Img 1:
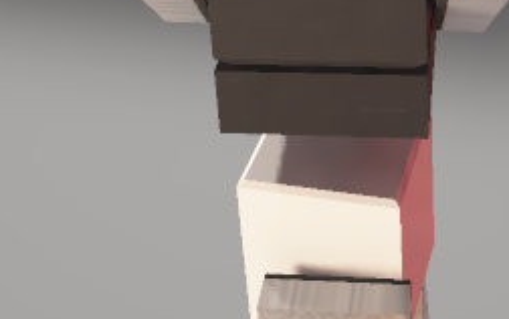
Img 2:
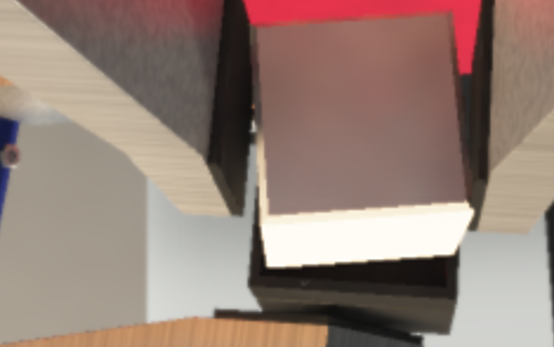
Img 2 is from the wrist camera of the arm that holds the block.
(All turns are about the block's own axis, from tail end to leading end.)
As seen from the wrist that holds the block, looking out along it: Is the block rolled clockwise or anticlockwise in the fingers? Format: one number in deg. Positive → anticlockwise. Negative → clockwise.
+8.3

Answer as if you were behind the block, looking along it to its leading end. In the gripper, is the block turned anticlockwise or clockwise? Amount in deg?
8.3° anticlockwise

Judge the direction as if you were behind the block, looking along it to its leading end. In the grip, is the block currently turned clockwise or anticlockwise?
anticlockwise

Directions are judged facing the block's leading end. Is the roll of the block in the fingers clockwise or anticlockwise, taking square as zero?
clockwise
